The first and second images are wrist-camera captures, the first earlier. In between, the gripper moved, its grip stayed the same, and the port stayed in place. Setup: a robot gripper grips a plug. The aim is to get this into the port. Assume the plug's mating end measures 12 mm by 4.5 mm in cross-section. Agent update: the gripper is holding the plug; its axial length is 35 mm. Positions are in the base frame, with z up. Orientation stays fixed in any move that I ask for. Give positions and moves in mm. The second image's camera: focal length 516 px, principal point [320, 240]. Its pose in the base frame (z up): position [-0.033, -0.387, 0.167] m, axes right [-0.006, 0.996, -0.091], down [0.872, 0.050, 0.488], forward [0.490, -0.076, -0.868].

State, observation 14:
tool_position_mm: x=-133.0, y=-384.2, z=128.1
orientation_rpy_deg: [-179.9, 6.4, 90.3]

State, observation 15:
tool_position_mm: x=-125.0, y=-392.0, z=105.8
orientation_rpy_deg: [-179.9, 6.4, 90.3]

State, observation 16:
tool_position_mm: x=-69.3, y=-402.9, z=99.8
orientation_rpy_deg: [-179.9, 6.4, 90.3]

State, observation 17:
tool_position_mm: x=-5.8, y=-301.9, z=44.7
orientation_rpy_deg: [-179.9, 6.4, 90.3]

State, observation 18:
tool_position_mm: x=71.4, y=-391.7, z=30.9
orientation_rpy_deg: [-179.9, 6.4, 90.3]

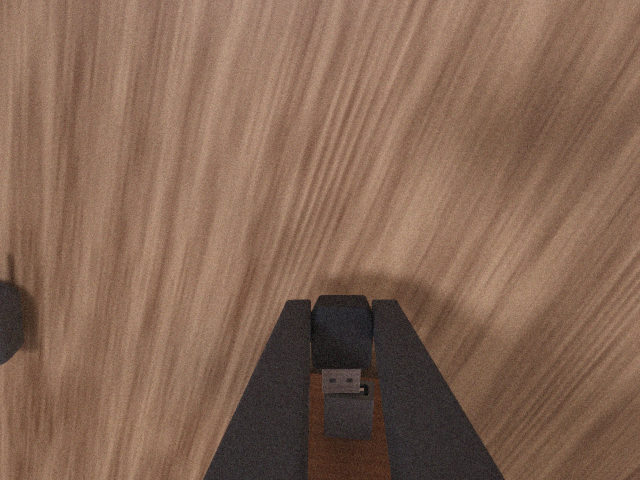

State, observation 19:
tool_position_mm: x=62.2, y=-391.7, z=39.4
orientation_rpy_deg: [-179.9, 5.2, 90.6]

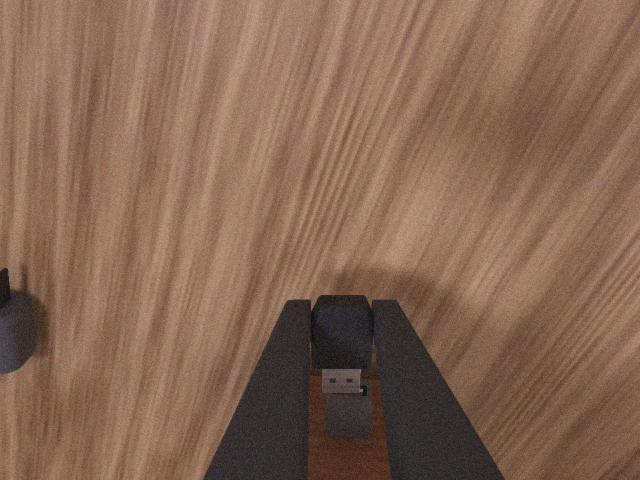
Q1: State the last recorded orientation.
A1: [-179.9, 5.2, 90.6]
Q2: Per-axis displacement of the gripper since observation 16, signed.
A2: x=131.5, y=11.2, z=-60.4
